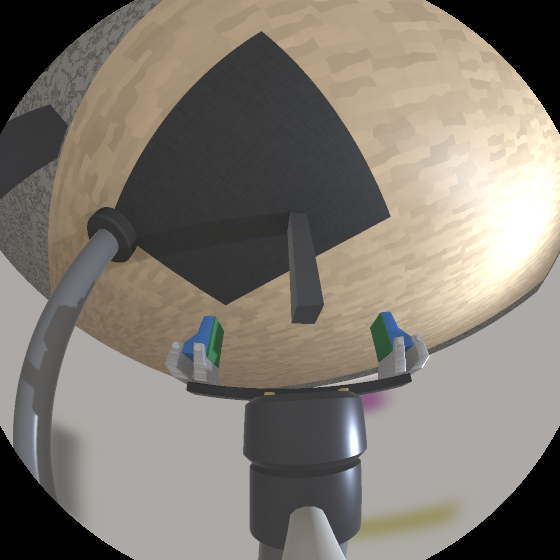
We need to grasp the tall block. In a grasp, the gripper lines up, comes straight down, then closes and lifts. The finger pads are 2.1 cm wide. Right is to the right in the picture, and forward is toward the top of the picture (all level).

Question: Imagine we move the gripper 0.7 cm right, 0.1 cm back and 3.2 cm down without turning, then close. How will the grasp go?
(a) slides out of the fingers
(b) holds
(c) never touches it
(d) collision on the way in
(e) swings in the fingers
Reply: b
